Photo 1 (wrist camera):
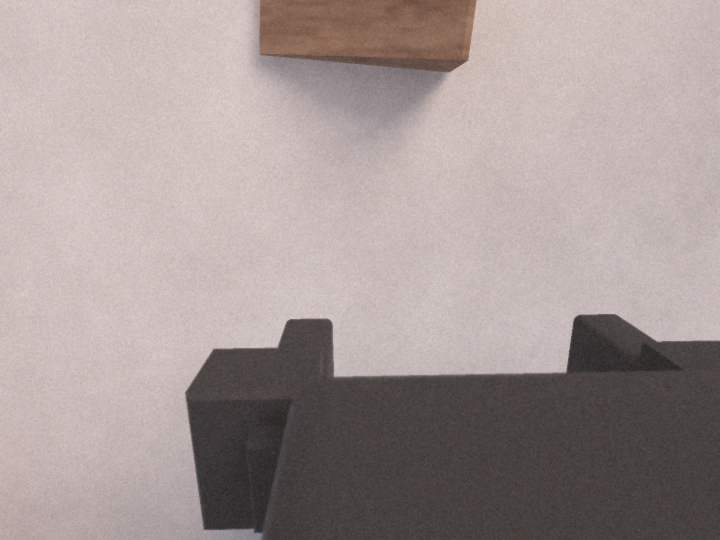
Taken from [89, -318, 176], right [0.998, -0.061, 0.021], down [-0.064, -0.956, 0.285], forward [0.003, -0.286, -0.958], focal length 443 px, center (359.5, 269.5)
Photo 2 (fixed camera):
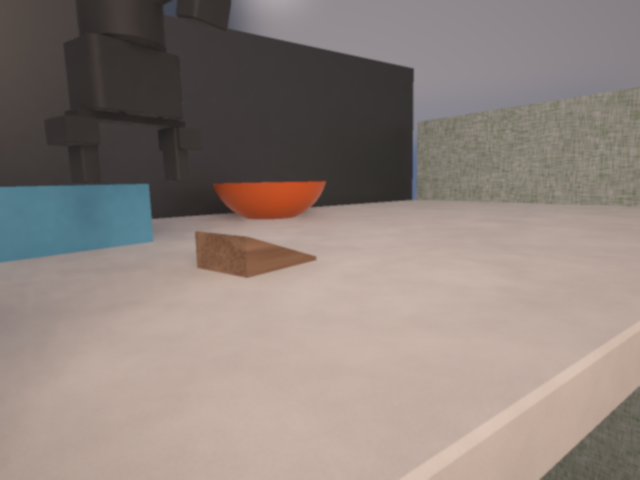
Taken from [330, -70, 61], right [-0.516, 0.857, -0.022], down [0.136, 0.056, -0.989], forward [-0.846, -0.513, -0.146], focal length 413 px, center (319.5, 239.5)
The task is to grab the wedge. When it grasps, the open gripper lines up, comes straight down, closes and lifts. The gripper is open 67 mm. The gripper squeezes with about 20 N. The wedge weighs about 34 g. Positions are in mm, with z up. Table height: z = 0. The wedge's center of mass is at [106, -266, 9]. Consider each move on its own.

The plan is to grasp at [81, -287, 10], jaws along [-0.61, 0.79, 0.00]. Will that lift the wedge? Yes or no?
No

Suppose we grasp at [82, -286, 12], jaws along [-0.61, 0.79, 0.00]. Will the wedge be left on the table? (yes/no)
yes
